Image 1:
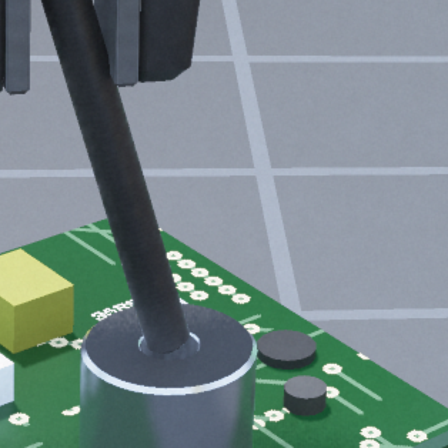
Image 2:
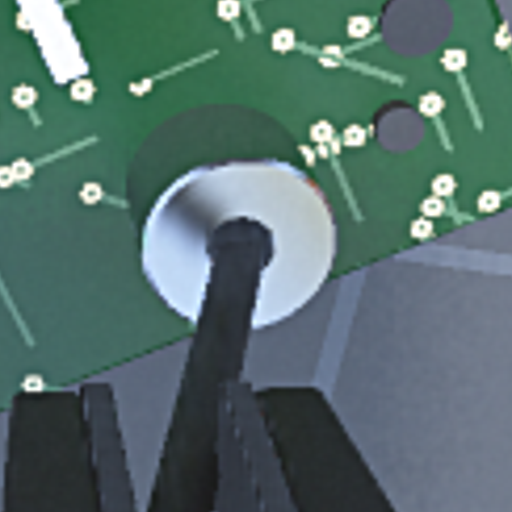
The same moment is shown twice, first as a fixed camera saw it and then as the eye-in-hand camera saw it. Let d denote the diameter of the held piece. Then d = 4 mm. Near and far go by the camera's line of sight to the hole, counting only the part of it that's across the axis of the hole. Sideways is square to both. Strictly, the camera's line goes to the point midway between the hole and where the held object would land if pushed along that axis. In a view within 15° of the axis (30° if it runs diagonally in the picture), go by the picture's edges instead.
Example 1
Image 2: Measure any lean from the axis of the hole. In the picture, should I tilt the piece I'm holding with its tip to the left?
Yes
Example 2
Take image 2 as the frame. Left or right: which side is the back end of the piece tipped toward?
Left
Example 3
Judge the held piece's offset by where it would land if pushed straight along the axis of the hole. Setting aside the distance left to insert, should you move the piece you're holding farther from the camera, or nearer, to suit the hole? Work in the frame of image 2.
Nearer
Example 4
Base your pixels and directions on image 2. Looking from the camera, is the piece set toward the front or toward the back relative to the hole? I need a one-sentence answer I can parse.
It is set toward the back.
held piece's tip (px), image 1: (169, 343)
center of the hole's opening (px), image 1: (169, 344)
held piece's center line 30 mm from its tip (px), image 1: (83, 57)
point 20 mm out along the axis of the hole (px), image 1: (176, 141)
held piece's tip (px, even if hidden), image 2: (239, 259)
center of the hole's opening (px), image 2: (241, 248)
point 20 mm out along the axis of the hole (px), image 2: (292, 377)
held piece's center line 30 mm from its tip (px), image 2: (187, 477)
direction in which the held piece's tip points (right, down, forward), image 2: [0.28, -0.38, 0.88]
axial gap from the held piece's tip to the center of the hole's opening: 0.6 mm
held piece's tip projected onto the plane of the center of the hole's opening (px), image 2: (237, 256)
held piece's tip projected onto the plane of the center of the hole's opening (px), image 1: (168, 348)
